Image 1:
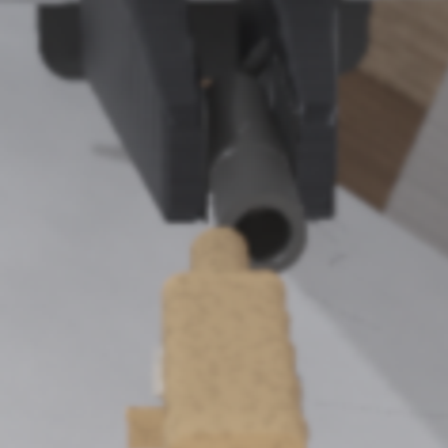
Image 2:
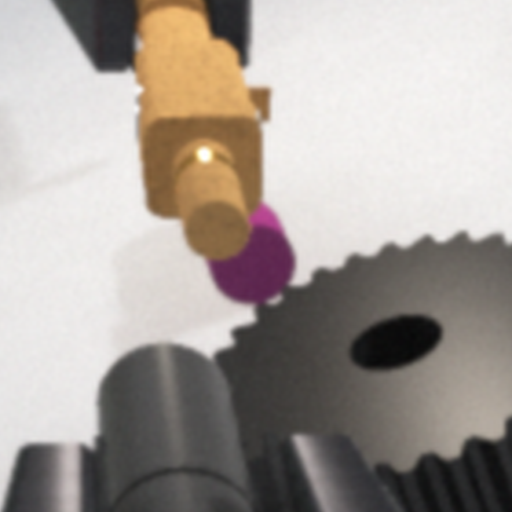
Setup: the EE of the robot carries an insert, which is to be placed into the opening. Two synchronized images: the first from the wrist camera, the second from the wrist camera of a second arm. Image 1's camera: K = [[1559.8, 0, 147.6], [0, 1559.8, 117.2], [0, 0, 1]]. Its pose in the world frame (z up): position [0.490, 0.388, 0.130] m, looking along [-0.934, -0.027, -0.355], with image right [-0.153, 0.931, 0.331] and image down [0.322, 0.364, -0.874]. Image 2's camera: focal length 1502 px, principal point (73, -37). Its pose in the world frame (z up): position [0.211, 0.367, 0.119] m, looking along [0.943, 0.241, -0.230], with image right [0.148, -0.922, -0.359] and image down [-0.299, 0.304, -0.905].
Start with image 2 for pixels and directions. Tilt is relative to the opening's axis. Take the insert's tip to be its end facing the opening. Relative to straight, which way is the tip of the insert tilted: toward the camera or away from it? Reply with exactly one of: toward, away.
toward
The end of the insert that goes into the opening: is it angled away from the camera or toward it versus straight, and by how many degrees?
Toward the camera, 3°
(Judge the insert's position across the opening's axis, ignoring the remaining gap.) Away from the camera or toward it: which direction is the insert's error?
Toward the camera.
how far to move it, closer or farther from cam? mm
farther, 4.8 mm
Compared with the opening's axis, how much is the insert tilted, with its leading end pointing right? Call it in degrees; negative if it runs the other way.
-1
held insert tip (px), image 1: (218, 251)
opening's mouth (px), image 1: (262, 235)
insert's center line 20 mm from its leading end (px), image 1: (225, 346)
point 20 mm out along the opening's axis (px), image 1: (278, 309)
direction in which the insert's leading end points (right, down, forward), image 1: [0.01, -0.37, 0.93]
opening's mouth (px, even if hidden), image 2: (162, 401)
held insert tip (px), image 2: (216, 230)
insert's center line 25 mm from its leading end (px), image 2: (195, 133)
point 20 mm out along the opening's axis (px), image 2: (145, 279)
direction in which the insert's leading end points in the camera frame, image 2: [0.00, 0.25, -0.97]
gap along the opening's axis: 18.0 mm
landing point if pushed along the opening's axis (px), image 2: (242, 334)
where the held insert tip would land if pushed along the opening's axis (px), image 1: (208, 190)
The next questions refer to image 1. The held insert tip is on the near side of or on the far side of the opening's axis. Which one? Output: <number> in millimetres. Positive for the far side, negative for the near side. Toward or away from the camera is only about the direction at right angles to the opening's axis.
-7.1
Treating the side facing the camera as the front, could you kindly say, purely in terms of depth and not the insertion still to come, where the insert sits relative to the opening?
In front of it
